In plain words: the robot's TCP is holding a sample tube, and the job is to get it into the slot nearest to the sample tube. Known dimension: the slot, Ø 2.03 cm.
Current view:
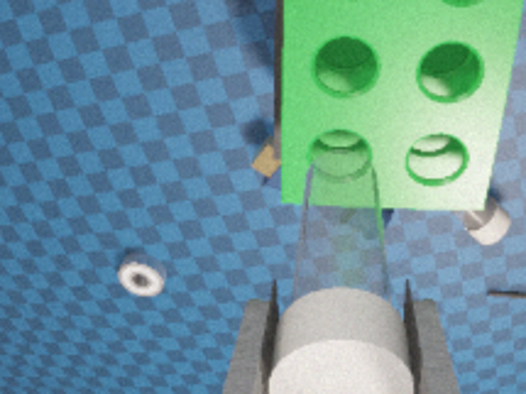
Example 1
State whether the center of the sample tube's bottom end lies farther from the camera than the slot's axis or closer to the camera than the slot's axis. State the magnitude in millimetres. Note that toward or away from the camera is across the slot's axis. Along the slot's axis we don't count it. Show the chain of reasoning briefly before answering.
Leading end at (341, 180), slot at (345, 67)
Gap along the axis ≈ 47.4 mm
Pushed straight in, it lands at (341, 95)
Its miss has a component of 27.5 px farther from the camera
Scale that way ≈ 2.76 px/mm
Offset = 27.5 / 2.76 = 10.0 mm
=> Farther, 10.0 mm
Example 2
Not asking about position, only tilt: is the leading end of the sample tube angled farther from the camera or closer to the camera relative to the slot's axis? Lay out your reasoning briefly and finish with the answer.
If it were straight, the sample tube would be seen about 36° from end-on
It's seen about 26° from end-on
Its rear end leans 36 - 26 = 10° closer to the camera, so its leading end points farther from the camera
=> Farther
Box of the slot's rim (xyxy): [313, 38, 376, 95]
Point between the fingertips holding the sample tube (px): (341, 322)
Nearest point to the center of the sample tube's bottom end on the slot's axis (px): (346, 149)
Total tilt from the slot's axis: 10 degrees
